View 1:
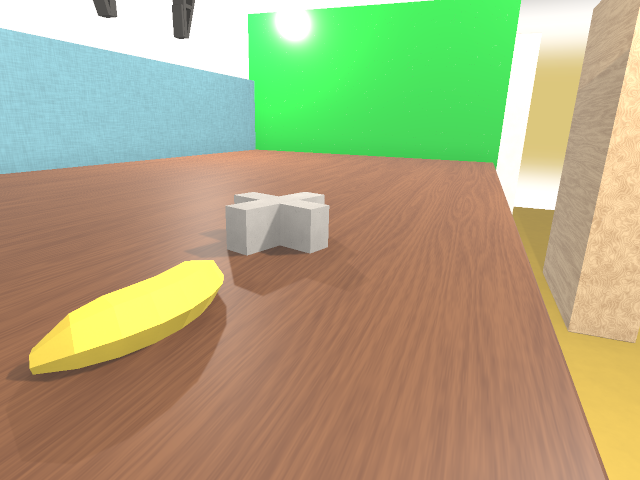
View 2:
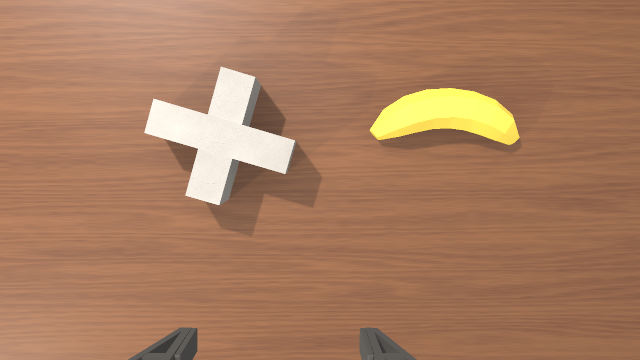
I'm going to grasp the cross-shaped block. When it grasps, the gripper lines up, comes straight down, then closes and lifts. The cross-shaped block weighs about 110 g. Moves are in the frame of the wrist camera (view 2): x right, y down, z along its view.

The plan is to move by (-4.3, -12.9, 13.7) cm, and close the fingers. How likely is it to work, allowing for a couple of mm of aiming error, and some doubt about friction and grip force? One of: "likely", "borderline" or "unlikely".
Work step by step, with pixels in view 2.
Open fingertips: (191, 79) and (279, 80)
Their height above the table: 1.0 cm
Way in: clear.
The fingers overlap it by 2.5 cm from their tips.
Width at the pads: 2.3 cm
Once gripped, the pads press on it about 5° from head-on.
Weight: about 110 g
Center of mass: (225, 137), 4.1 cm horizontally from the middle of where it's gripped
The pads can hold that.
Answer: likely
